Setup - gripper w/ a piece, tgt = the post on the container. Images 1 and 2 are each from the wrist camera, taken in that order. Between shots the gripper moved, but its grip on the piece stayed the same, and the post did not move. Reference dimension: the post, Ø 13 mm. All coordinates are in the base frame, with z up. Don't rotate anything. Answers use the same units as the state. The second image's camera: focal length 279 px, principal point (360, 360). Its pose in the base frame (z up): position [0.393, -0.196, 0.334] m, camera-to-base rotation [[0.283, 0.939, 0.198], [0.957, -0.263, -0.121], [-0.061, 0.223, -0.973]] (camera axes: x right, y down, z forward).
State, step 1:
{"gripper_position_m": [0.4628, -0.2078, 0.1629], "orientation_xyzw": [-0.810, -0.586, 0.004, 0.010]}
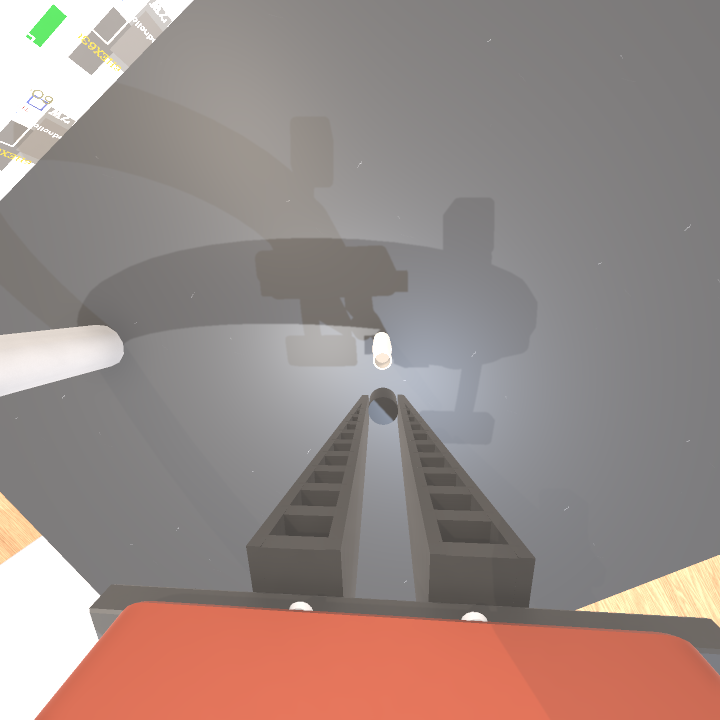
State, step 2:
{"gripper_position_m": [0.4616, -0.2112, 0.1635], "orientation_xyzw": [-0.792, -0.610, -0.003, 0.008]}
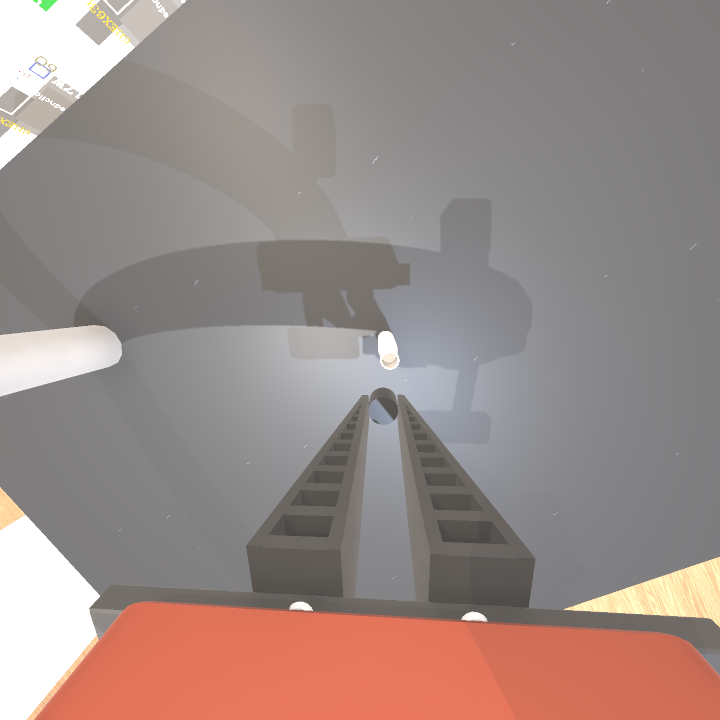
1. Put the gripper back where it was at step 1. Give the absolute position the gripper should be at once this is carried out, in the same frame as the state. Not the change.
[0.4628, -0.2078, 0.1629]

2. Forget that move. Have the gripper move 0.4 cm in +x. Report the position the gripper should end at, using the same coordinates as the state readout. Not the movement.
[0.4656, -0.2112, 0.1635]

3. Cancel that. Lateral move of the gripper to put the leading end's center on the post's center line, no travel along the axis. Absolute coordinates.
[0.4379, -0.1996, 0.1635]
